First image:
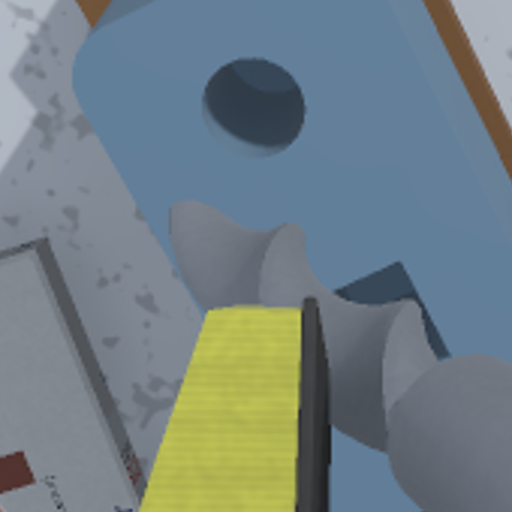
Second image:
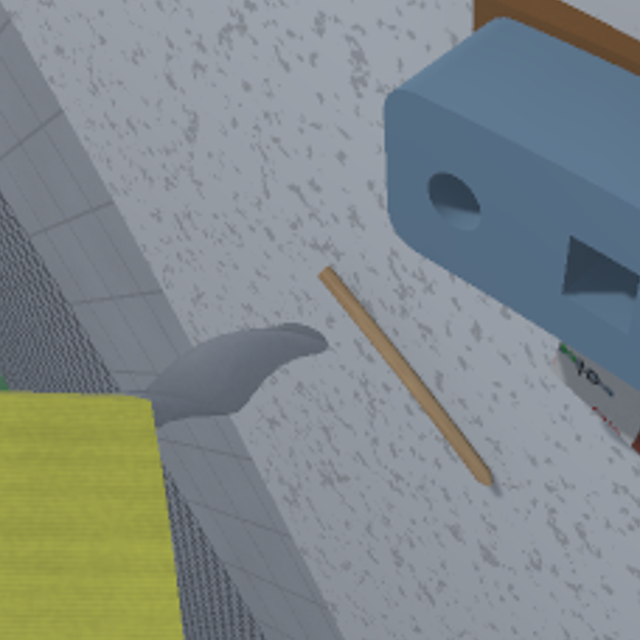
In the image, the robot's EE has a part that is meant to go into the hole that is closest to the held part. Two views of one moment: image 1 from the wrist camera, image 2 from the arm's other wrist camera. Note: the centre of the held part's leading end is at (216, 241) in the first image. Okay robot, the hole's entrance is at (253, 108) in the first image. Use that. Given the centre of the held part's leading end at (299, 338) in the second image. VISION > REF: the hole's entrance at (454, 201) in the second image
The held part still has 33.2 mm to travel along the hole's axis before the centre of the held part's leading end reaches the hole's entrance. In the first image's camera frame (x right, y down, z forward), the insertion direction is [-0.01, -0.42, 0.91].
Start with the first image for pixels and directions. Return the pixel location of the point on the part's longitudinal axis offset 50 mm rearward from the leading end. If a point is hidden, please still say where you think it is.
(464, 434)
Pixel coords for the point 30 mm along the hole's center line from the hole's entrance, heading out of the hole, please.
(218, 216)
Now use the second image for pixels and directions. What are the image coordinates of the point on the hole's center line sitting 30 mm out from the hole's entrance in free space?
(311, 320)
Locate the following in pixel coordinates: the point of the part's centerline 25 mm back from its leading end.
(163, 405)
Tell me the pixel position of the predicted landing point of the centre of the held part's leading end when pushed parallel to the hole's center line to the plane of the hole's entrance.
(458, 206)
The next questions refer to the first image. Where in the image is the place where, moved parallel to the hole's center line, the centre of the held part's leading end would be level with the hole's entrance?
(255, 118)
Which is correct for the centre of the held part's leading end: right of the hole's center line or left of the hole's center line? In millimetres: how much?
right, 0.4 mm
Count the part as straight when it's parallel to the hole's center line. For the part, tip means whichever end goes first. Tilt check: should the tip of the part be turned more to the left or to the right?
right
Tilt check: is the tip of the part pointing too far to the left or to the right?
left
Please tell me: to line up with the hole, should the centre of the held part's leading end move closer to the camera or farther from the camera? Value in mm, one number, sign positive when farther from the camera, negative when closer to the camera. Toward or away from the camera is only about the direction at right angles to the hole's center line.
-0.8
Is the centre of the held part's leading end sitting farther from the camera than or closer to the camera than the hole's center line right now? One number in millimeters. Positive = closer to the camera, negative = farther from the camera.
-0.8
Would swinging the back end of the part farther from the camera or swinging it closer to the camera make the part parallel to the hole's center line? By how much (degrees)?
farther, 14°
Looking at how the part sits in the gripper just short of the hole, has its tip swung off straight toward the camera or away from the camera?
Its tip has swung 14° away from the camera.
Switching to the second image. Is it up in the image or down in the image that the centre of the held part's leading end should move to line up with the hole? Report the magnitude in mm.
up, 0.9 mm
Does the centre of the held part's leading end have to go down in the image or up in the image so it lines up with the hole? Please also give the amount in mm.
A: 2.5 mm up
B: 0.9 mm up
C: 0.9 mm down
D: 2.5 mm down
B
